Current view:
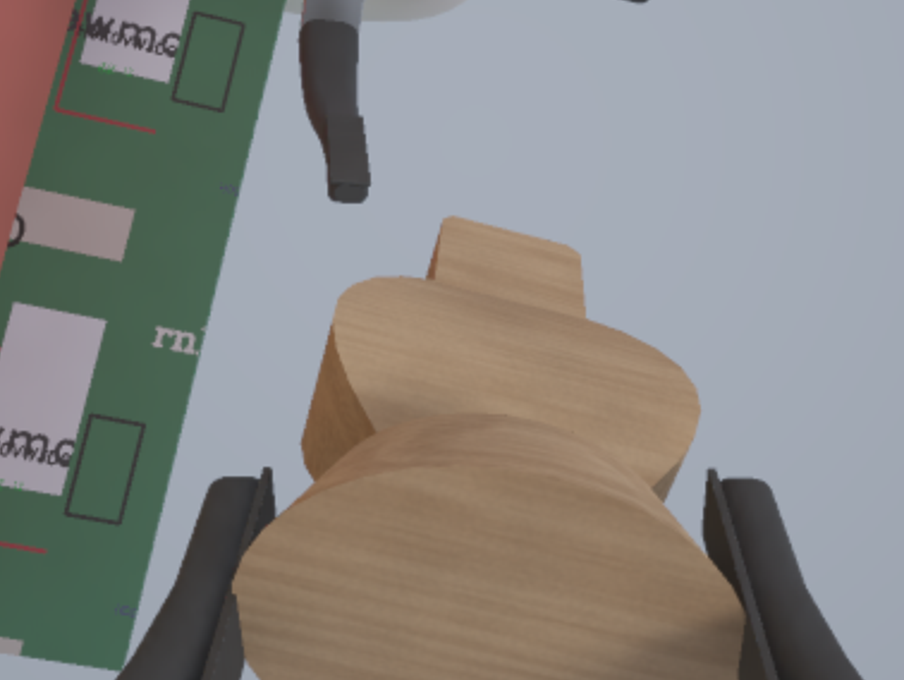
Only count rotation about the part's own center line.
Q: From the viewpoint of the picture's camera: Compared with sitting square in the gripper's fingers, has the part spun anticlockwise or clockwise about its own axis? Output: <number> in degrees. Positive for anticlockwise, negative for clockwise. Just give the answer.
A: -16

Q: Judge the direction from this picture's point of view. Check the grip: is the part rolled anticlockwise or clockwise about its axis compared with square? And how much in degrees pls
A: 16° clockwise

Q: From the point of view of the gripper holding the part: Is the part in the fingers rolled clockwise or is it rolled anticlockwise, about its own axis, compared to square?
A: Clockwise

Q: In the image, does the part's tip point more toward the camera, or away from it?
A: Away

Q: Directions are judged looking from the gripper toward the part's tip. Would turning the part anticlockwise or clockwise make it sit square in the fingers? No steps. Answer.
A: Anticlockwise
